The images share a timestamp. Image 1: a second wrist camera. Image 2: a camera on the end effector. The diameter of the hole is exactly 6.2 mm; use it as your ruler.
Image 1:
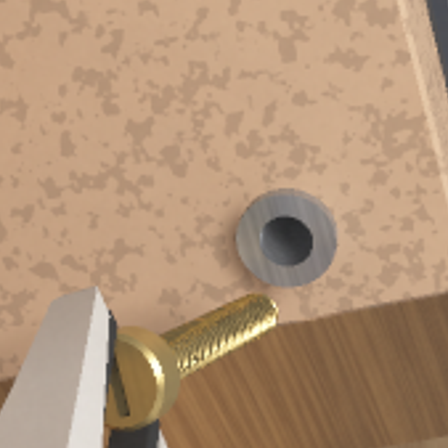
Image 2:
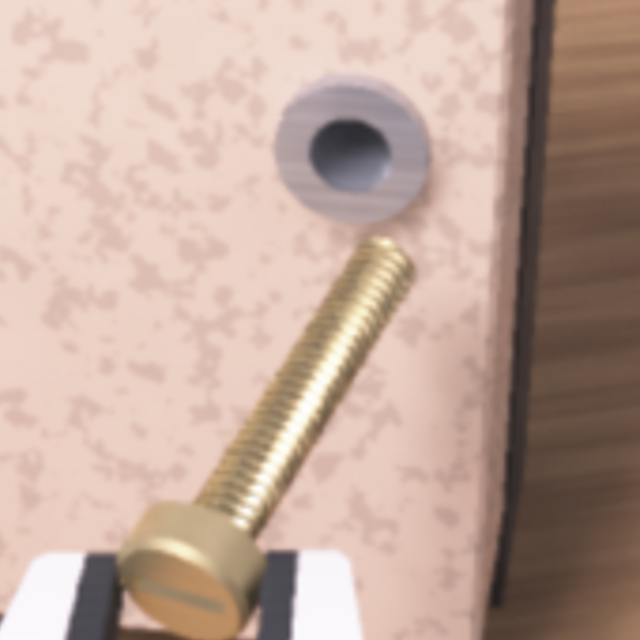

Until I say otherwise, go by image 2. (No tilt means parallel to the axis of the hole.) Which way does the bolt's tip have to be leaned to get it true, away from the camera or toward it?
Away

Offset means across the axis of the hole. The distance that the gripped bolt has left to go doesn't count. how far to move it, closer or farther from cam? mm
closer, 2.1 mm

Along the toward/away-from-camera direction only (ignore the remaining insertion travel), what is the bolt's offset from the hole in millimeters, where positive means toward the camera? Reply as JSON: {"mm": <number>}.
{"mm": -2.1}

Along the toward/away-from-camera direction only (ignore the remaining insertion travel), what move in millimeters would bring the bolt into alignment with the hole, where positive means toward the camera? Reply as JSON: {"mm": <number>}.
{"mm": 2.1}

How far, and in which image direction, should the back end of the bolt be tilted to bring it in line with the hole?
12.4° to the right

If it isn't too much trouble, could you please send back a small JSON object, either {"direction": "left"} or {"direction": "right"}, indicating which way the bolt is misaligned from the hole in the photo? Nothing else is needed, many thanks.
{"direction": "right"}

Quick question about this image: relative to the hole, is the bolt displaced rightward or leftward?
It's displaced rightward.
